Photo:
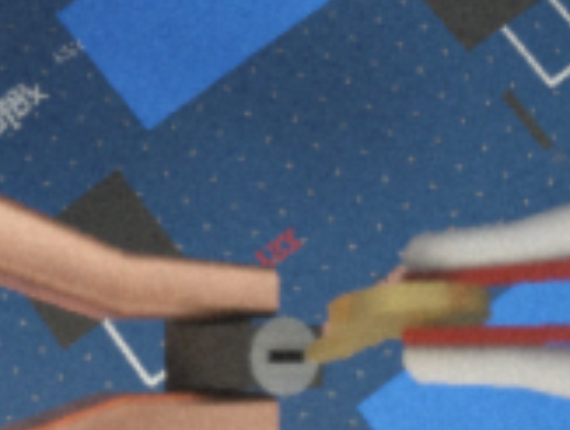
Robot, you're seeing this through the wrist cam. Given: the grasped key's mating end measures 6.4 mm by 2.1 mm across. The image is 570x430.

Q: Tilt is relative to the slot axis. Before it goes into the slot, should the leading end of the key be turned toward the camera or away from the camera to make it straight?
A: toward

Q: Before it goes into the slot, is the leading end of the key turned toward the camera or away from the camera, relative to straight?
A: away

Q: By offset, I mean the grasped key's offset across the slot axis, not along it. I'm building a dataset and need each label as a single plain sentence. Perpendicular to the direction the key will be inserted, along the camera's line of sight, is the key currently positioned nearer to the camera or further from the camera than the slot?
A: It is positioned further from the camera.

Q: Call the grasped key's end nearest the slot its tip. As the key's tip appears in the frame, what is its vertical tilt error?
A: Tip tilted down
